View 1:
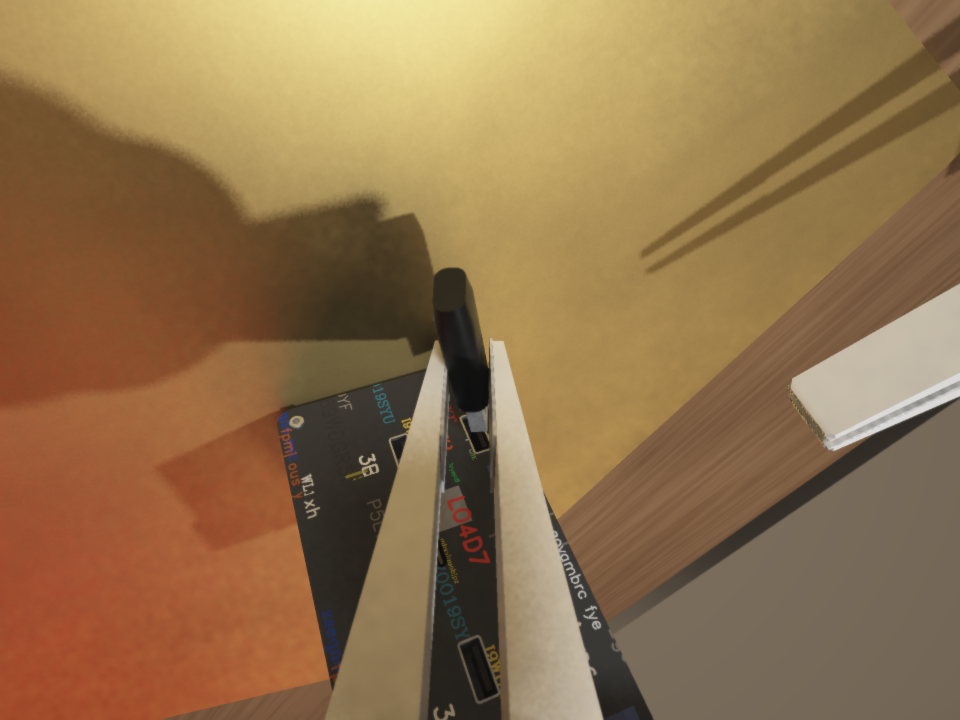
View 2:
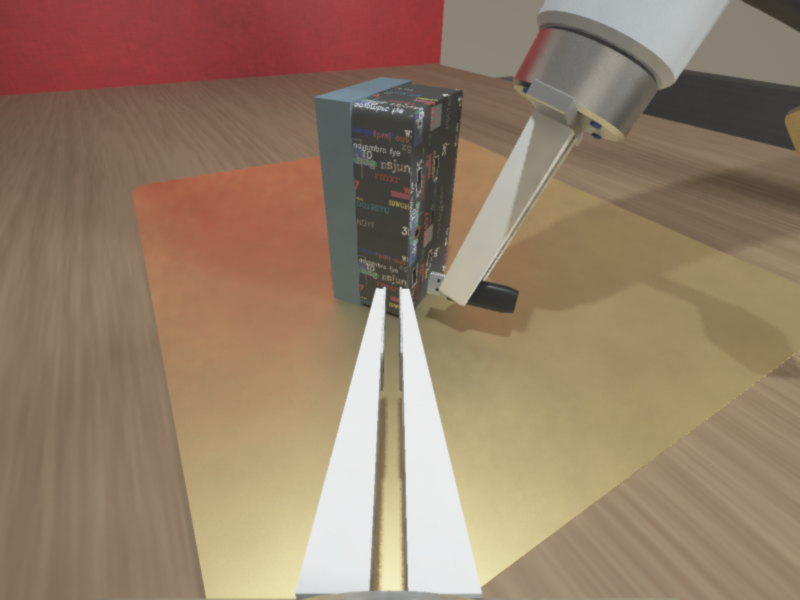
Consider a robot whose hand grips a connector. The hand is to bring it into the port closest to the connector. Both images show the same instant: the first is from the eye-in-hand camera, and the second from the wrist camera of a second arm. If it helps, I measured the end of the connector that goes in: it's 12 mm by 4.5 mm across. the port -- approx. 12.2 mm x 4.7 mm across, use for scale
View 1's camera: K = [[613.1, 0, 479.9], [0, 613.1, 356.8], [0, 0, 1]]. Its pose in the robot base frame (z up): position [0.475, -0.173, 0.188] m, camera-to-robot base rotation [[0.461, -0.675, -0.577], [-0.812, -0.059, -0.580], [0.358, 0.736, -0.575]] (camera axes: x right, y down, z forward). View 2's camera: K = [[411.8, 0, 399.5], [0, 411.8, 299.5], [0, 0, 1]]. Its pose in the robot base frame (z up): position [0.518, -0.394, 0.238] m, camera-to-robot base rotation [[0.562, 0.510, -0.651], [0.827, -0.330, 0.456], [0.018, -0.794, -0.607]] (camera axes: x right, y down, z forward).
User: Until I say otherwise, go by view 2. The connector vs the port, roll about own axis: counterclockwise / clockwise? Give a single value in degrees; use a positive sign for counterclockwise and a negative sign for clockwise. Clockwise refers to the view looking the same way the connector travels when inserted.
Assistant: -21
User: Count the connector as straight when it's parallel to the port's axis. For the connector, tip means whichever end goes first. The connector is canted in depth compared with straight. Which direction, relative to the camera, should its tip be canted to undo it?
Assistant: Away from the camera
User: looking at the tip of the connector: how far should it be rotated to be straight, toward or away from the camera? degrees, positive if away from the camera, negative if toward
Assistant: +8°
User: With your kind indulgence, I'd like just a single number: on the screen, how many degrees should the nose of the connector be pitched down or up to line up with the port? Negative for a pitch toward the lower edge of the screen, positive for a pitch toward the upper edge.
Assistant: +4°
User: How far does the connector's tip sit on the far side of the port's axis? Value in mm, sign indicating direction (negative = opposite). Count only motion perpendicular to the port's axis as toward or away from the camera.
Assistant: -0.6
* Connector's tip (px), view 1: [479, 412]
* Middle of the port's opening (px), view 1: [476, 432]
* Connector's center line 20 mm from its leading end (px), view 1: [468, 370]
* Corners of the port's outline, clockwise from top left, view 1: [460, 417], [476, 413], [491, 447], [475, 452]
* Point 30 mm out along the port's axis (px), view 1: [478, 367]
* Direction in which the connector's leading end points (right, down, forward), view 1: [0.12, 0.59, 0.79]
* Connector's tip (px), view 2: [429, 282]
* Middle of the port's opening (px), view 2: [414, 276]
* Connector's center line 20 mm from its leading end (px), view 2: [463, 289]
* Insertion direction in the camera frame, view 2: [-0.89, -0.29, 0.36]
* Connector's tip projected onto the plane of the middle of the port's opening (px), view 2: [414, 277]
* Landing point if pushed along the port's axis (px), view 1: [478, 431]
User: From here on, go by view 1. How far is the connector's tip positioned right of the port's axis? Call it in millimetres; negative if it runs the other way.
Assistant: +0.7
